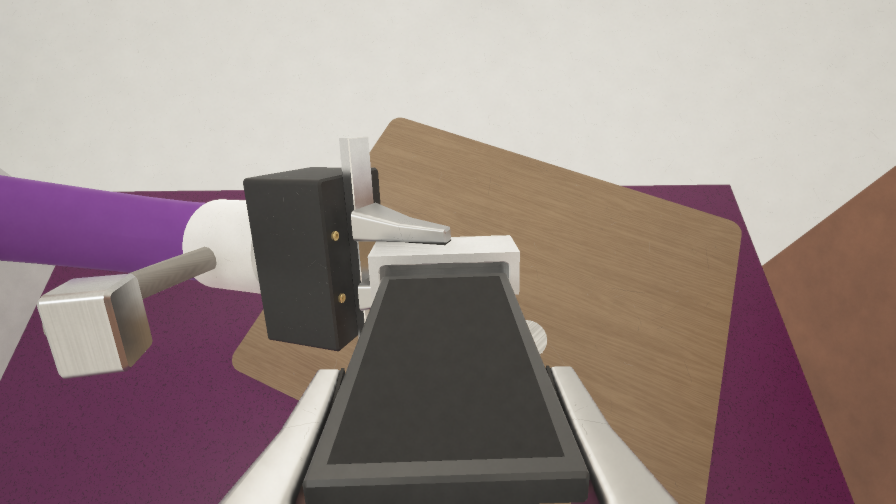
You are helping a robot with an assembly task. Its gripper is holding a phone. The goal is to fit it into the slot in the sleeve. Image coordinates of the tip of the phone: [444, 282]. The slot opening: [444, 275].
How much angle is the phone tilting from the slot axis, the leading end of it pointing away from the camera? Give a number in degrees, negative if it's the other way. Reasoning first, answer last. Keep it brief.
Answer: If it were straight, the phone would be seen about 20° from end-on
It's seen about 20° from end-on
Its back end leans 20 - 20 = 0°
So: 0
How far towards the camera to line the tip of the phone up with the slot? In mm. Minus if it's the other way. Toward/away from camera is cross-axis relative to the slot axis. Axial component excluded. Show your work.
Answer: Leading end at [444, 282], slot at [444, 275]
Gap along the axis ≈ 4.7 mm
Pushed straight in, it lands at [444, 278]
Its miss has a component of 2.8 px farther from the camera
Scale that way ≈ 1.96 px/mm
Offset = 2.8 / 1.96 = 1.4 mm
So: +1.4
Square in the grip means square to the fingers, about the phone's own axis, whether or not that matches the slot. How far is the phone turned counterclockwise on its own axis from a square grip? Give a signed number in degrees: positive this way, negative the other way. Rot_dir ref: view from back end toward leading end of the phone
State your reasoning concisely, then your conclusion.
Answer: Across its leading end, its midline runs from [384, 284] to [504, 280]
Square in the fingers, that would run from [384, 282] to [504, 281]
So it's rolled about 1° counterclockwise
So: +1
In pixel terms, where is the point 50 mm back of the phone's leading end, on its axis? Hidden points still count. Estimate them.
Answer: [445, 330]
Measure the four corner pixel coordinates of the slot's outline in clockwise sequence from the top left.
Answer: [378, 266], [509, 262], [509, 285], [380, 289]
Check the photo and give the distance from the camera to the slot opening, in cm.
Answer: 21.2 cm
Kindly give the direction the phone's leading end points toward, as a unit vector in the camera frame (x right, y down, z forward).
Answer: [-0.01, -0.29, 0.96]
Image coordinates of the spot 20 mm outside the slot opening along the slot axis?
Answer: [444, 291]
